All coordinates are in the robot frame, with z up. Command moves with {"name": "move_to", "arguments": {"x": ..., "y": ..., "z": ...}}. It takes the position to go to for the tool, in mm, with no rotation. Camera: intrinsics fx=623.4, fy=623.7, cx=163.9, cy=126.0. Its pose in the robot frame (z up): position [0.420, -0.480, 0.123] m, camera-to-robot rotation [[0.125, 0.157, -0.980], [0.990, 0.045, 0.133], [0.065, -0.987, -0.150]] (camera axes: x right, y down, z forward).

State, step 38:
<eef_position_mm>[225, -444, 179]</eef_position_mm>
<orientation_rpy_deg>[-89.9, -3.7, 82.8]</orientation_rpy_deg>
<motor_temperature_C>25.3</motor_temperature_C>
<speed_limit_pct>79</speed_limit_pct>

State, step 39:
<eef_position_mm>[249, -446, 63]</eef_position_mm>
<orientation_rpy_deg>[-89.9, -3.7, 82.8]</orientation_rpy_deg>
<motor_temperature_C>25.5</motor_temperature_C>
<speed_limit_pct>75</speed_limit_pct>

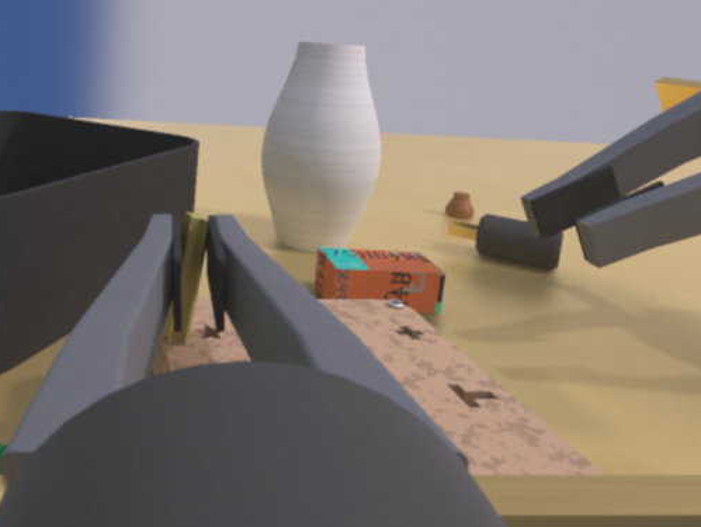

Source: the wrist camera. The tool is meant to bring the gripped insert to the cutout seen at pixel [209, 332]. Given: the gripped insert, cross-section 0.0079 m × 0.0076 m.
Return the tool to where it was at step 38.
{"name": "move_to", "arguments": {"x": 225, "y": -444, "z": 179}}

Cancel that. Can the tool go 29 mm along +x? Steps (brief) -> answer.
Now at [249, -446, 63]
Move by [29, 0, 0]
x: 249 + 29 = 278
y: -446 + 0 = -446
z: 63 + 0 = 63
Answer: {"name": "move_to", "arguments": {"x": 278, "y": -446, "z": 63}}

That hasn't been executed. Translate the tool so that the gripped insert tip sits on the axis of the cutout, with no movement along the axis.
{"name": "move_to", "arguments": {"x": 244, "y": -435, "z": 63}}
